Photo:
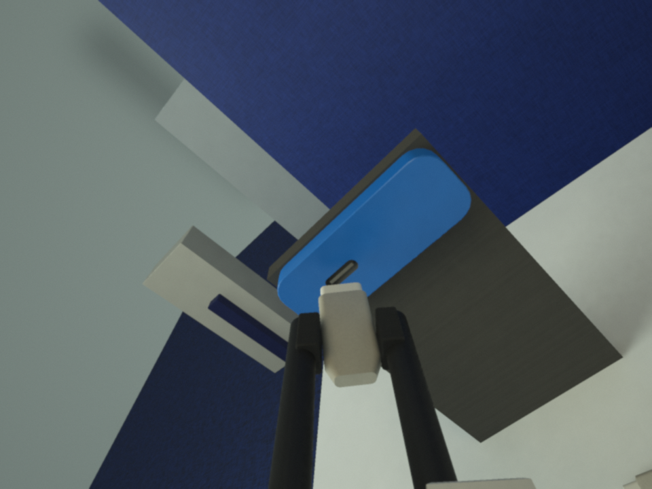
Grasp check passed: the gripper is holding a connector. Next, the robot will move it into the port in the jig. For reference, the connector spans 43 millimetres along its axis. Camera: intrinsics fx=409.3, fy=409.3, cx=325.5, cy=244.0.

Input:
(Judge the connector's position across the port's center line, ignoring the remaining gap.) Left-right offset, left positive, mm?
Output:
0.9 mm
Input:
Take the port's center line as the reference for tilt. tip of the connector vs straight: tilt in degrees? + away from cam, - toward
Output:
-8°
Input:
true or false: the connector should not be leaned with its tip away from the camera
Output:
false
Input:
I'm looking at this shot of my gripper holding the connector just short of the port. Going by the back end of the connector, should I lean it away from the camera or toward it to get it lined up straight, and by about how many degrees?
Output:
Toward the camera, 8°
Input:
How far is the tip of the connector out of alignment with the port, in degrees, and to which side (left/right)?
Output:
2 degrees, left
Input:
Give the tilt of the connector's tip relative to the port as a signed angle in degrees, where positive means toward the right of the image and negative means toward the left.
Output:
-2°
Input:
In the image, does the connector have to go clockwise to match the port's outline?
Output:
No.
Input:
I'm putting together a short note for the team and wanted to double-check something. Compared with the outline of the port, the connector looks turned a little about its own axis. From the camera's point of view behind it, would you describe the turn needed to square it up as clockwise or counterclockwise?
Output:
Counterclockwise
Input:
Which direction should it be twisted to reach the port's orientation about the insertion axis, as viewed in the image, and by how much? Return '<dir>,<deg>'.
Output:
counterclockwise,41
